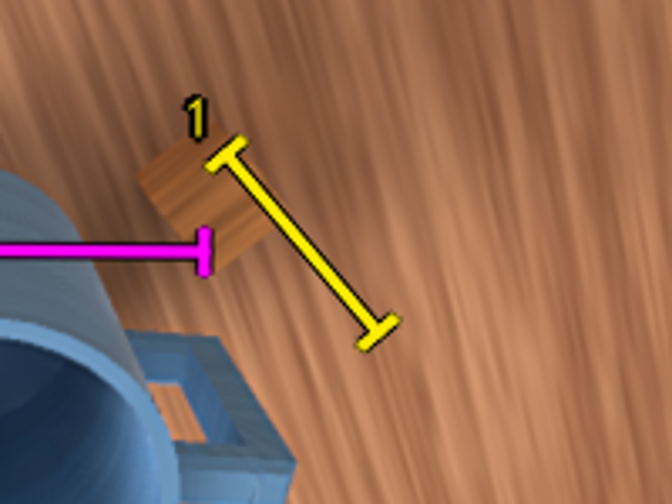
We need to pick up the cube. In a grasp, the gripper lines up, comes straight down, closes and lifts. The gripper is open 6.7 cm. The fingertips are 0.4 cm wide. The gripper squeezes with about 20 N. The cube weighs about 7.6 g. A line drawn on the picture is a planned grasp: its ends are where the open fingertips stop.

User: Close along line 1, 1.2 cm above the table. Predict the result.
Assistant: A finger hits the cube on the way in.
